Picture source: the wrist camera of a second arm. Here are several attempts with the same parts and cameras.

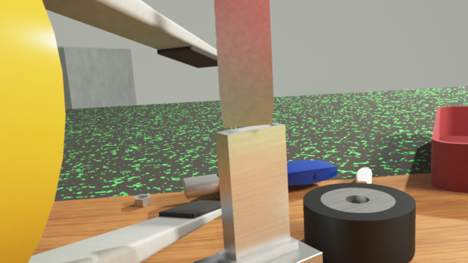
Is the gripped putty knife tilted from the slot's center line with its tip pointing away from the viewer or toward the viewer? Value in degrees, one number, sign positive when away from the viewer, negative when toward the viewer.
-1.9
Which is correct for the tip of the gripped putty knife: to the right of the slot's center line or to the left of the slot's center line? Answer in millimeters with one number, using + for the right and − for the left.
-0.9

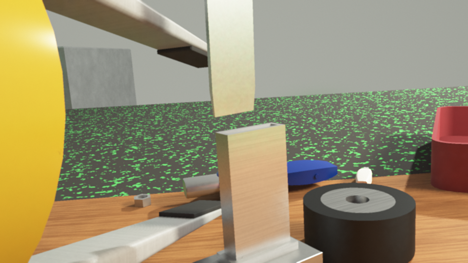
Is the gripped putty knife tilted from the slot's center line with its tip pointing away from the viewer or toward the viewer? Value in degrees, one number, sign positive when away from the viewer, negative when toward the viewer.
2.4
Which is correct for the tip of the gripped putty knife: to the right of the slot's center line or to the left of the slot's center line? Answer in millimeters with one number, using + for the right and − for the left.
-5.2

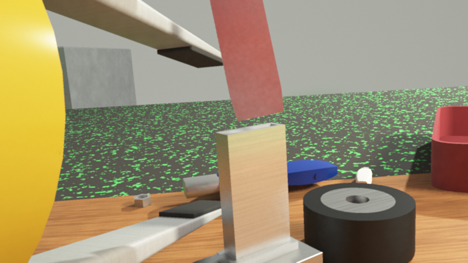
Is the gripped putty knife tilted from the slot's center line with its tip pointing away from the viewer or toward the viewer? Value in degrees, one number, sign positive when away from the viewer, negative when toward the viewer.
-11.2
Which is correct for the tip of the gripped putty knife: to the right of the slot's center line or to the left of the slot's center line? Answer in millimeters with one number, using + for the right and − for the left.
3.5

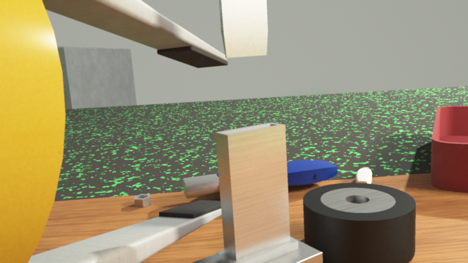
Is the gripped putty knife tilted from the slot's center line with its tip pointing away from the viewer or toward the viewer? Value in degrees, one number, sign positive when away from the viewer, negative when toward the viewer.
0.0
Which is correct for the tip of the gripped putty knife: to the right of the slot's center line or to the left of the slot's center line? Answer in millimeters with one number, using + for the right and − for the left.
0.0

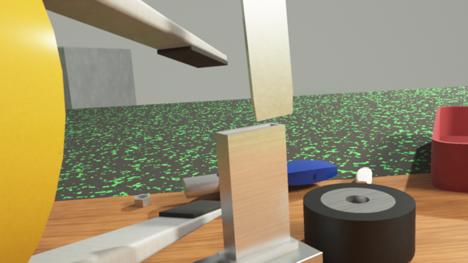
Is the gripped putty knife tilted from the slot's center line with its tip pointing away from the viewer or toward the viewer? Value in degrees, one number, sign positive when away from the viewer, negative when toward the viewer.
1.0
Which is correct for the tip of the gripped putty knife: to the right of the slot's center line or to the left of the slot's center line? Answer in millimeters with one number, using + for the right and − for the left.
8.3

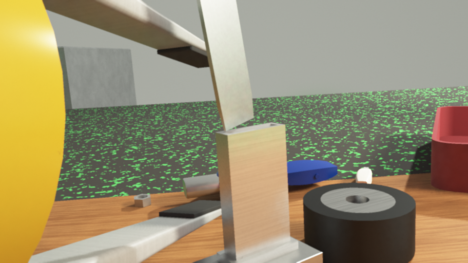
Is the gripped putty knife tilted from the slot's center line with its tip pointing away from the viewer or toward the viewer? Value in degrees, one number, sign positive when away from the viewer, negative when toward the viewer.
4.0
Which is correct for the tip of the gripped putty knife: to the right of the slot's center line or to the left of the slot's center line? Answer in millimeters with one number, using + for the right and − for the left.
-3.7

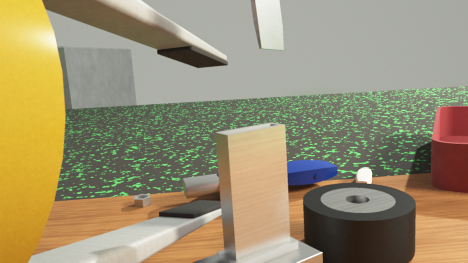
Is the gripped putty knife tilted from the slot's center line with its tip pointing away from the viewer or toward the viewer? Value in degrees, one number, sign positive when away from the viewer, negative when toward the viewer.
-6.1
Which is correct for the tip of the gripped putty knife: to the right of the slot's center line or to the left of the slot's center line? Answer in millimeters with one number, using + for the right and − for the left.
8.3

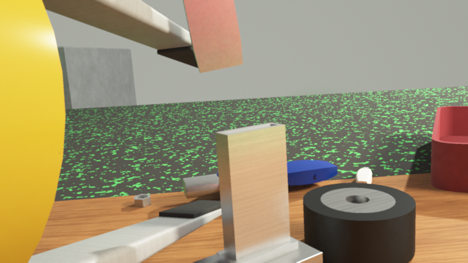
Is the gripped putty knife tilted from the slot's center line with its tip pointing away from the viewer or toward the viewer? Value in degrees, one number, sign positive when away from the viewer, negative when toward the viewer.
2.2
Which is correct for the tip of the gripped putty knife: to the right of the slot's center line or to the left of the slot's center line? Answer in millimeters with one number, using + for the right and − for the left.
-8.7
